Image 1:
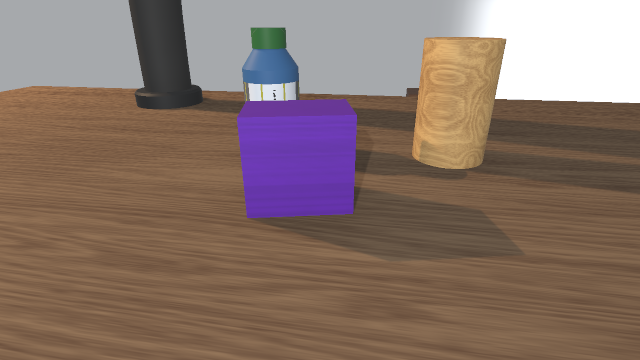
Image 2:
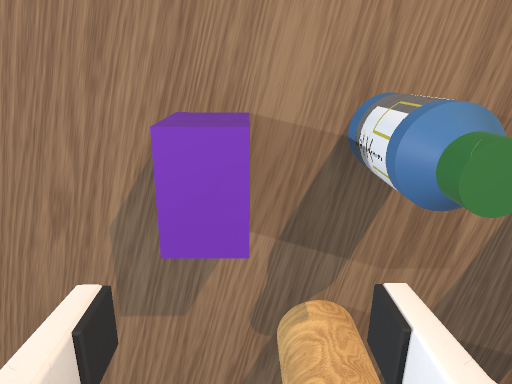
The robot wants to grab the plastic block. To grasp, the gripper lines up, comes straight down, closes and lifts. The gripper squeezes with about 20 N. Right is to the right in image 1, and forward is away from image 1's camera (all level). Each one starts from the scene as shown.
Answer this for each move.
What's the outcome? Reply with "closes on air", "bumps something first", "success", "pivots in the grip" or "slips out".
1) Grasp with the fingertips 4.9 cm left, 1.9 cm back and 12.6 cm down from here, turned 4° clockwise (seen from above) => closes on air
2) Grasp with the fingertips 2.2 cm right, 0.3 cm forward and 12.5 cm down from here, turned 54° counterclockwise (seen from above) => slips out
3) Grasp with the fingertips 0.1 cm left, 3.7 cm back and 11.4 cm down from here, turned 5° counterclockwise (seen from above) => bumps something first
